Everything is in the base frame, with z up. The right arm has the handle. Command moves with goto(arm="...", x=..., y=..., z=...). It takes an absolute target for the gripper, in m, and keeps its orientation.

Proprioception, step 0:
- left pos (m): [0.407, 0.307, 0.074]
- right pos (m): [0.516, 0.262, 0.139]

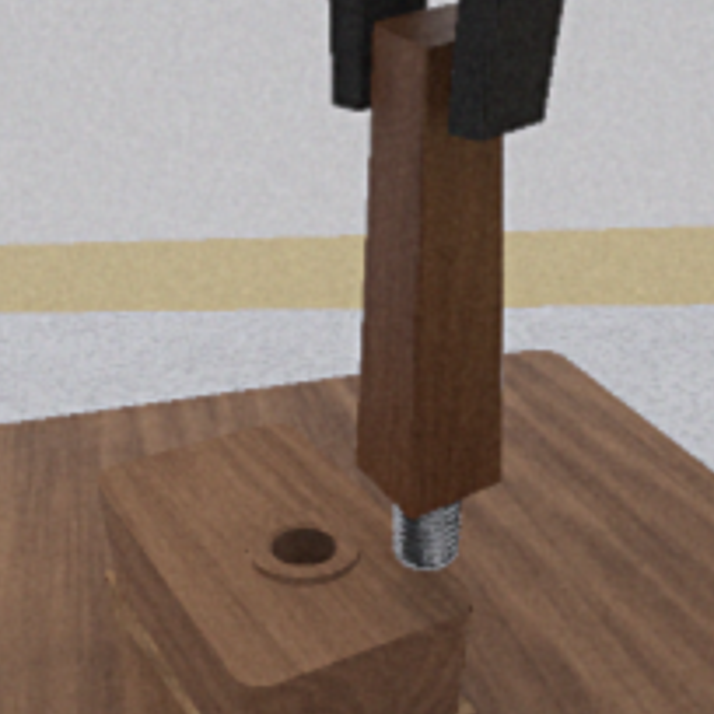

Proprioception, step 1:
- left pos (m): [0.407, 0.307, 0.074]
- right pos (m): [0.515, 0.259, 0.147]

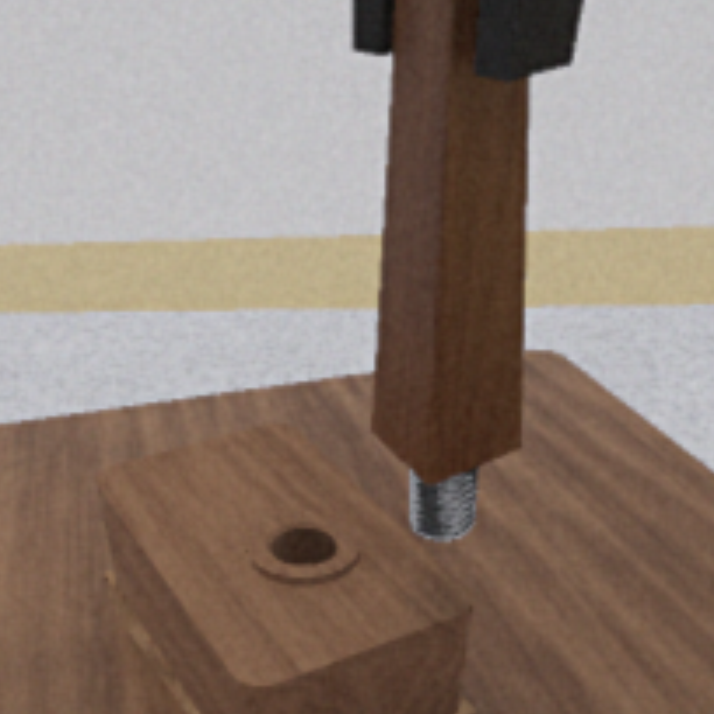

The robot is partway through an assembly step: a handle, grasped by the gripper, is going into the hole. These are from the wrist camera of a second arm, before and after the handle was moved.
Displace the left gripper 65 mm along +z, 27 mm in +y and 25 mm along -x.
goto(arm="left", x=0.382, y=0.334, z=0.139)
